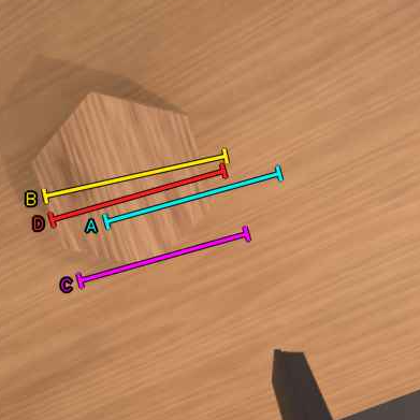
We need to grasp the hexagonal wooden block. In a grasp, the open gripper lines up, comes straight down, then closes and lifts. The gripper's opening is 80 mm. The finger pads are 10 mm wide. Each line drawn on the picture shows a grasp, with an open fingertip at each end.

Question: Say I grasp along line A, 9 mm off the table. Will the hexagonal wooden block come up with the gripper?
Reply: No.
